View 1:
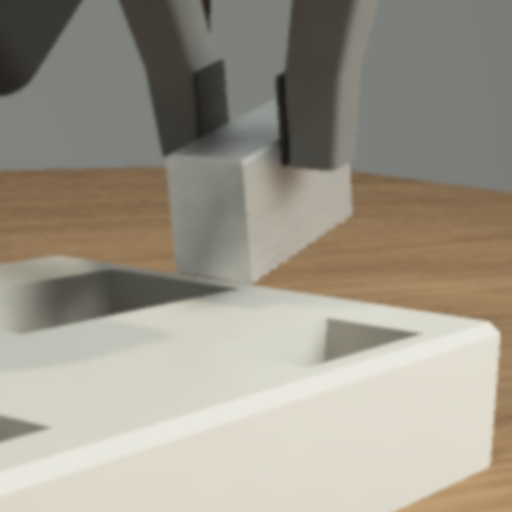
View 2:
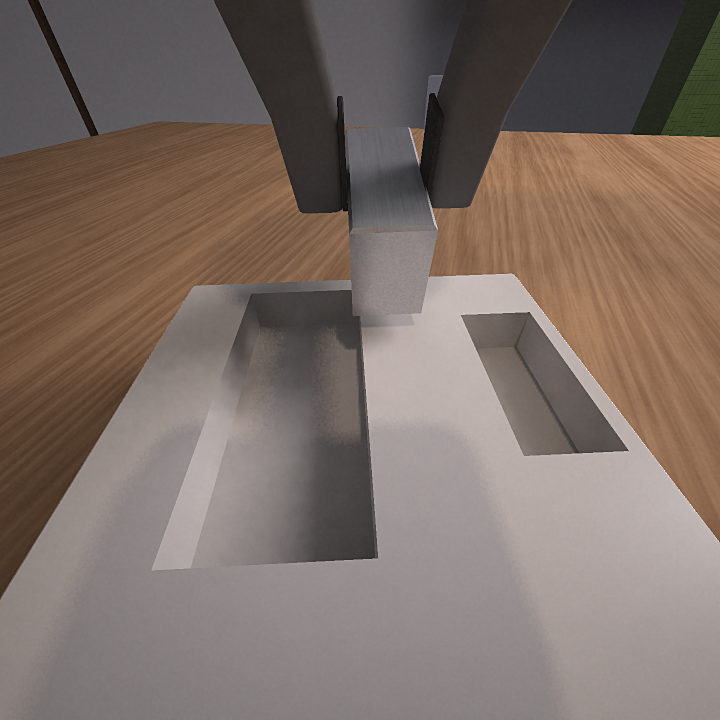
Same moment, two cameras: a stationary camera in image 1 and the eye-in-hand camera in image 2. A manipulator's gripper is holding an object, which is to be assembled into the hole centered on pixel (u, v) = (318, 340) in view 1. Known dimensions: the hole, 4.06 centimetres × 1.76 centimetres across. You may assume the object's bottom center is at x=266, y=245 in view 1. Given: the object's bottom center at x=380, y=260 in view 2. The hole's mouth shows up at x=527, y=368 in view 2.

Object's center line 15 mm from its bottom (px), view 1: x=261, y=170
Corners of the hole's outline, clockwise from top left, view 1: x=204, y=348, x=326, y=317, x=424, y=333, x=307, y=367
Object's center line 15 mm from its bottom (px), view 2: x=382, y=207
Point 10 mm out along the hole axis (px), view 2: x=543, y=330
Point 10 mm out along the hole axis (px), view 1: x=322, y=280
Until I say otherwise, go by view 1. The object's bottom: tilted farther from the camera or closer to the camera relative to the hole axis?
Farther
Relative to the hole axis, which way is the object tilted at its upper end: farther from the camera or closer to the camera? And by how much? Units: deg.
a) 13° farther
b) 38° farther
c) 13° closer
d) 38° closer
c
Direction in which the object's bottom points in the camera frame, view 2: [0.01, 0.55, 0.83]
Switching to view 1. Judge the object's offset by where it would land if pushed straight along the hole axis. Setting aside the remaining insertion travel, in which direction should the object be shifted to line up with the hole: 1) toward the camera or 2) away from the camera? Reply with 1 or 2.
1
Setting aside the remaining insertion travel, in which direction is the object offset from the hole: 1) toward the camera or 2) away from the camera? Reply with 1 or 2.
2
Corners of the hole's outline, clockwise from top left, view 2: x=460, y=314, x=529, y=312, x=629, y=451, x=523, y=456
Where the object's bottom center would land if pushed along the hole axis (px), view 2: x=379, y=291
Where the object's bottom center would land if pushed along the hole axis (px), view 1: x=263, y=294
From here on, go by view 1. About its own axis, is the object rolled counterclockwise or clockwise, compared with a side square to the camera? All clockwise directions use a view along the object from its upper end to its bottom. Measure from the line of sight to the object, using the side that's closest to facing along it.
Clockwise
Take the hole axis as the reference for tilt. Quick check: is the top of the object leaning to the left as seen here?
Yes.
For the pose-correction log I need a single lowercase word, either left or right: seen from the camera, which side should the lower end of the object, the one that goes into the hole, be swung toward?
left
